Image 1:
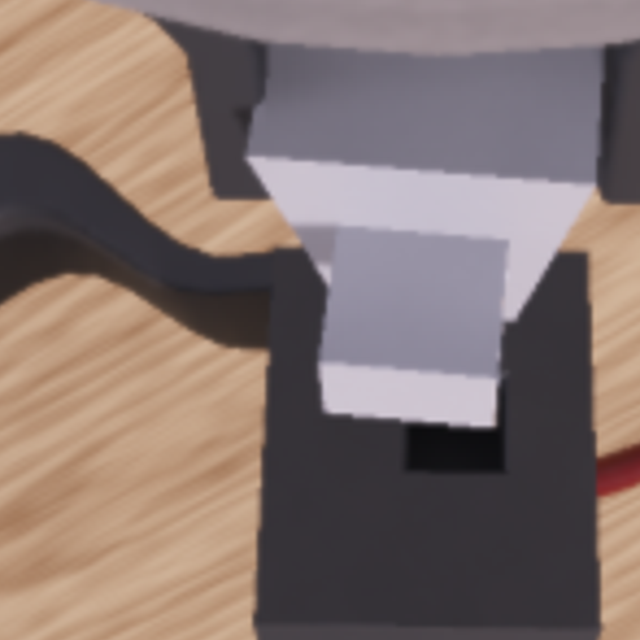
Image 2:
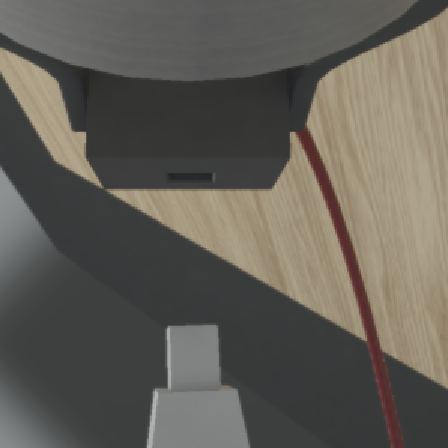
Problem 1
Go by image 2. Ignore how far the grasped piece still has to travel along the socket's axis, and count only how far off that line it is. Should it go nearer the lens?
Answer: No
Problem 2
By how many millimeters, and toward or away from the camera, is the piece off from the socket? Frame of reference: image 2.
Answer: 2.1 mm toward the camera.
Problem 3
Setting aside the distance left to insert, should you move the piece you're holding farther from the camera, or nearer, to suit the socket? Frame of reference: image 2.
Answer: Farther
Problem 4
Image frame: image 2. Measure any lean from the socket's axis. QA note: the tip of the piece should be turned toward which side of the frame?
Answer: Right
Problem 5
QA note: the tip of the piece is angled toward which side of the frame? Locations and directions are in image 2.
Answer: Left
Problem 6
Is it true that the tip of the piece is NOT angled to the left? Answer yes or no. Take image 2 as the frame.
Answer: no
